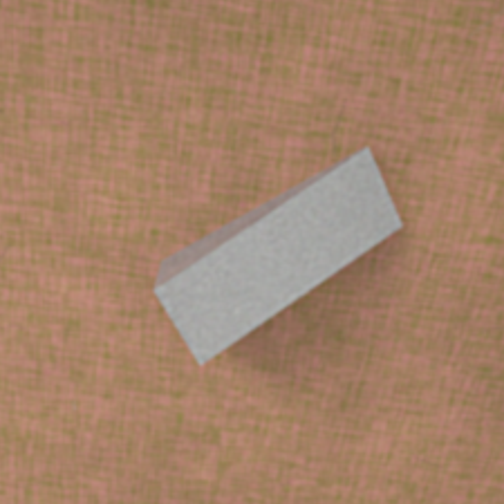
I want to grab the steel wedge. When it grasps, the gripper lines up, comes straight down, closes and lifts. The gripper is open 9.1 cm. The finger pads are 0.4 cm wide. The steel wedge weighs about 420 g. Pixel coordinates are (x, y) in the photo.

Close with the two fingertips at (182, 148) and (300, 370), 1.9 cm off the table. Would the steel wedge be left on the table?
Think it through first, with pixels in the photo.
Way in: clear.
The fingers overlap it by 0.8 cm from their tips.
Width at the pads: 3.1 cm
Once gripped, the pads press on it head-on.
Weight: about 420 g
Center of mass: (252, 267), 0.2 cm horizontally from the middle of where it's gripped
The pads can hold that.
Answer: No
